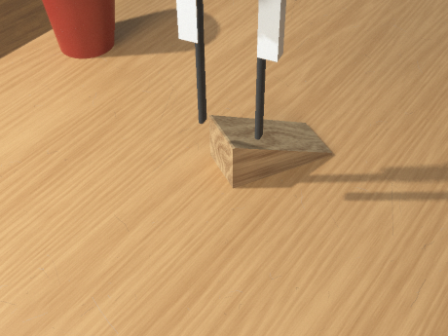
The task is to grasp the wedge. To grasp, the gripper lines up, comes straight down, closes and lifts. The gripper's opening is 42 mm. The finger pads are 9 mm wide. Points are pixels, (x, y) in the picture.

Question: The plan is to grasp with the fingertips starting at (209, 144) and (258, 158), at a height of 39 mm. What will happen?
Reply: It slips out as the fingers close.
